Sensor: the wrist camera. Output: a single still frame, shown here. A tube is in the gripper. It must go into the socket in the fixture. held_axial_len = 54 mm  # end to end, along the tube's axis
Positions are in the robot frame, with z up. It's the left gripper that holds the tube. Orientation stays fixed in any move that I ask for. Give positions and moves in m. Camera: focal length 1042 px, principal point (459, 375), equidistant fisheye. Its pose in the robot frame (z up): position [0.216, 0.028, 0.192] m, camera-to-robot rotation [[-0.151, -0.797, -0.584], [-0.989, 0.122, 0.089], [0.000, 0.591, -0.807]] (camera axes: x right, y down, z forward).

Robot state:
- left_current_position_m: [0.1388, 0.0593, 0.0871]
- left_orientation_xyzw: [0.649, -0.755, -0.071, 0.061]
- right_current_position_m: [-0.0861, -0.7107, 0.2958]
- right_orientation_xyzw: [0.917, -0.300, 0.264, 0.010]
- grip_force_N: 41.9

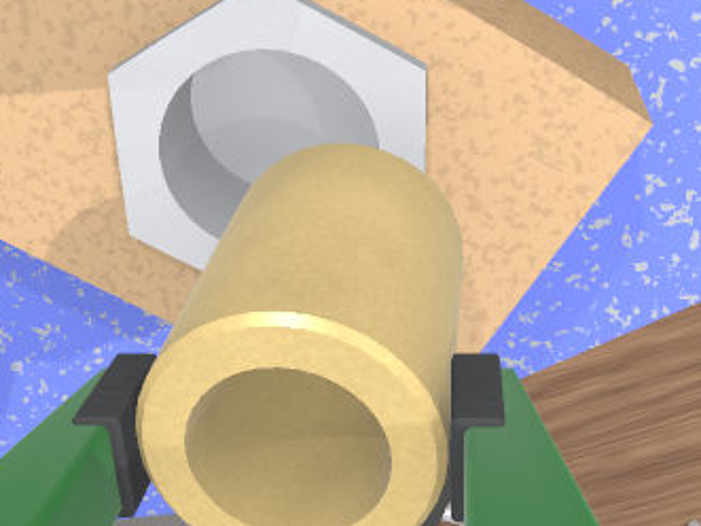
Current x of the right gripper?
-0.0861 m
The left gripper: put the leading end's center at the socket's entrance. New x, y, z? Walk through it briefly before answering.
Now at [0.1388, 0.0593, 0.0871]
Move by [0.0132, 0.0121, -0.0136]
x: 0.1388 + 0.0132 = 0.1520
y: 0.0593 + 0.0121 = 0.0714
z: 0.0871 - 0.0136 = 0.0735
Answer: [0.1520, 0.0714, 0.0735]
